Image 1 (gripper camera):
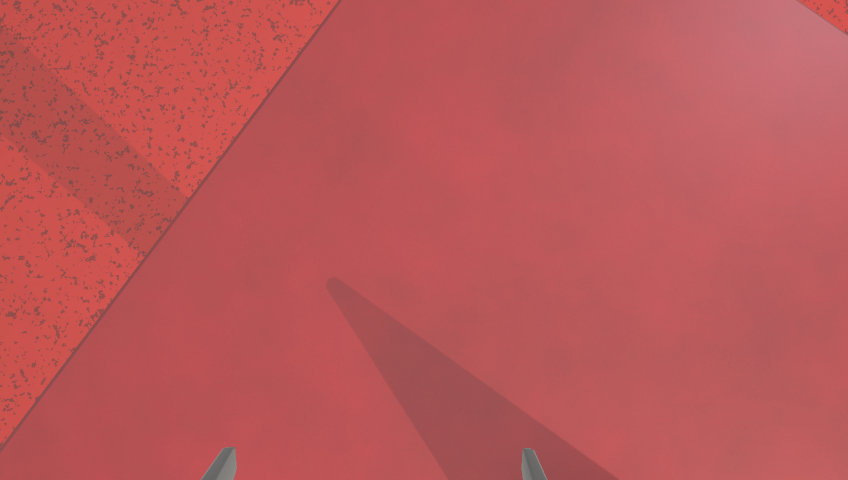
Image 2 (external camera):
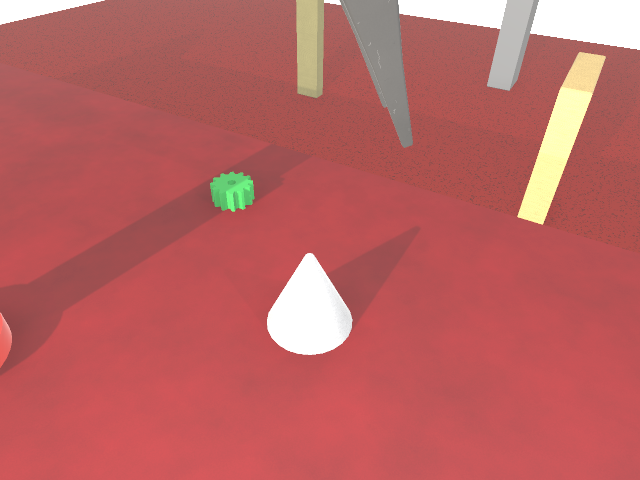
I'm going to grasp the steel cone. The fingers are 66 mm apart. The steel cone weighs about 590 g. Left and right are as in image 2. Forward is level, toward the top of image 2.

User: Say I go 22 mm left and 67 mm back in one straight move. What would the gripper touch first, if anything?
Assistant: Nothing
